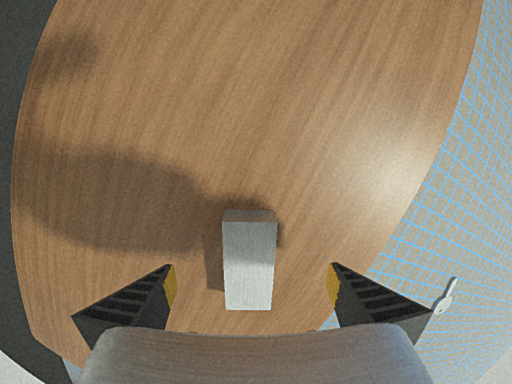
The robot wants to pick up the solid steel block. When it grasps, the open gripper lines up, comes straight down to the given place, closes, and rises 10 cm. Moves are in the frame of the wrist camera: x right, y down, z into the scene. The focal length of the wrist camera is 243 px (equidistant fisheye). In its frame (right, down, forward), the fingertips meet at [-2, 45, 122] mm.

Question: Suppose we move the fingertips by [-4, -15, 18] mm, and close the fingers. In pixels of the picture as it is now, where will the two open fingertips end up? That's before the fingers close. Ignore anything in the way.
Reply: [178, 243] and [314, 242]

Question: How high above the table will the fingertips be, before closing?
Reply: 10 mm

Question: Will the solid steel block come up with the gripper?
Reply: Yes.

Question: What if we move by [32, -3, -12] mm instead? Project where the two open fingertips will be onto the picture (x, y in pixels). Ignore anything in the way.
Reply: [232, 281] and [389, 270]

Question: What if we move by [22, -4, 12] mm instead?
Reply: [219, 266] and [356, 260]
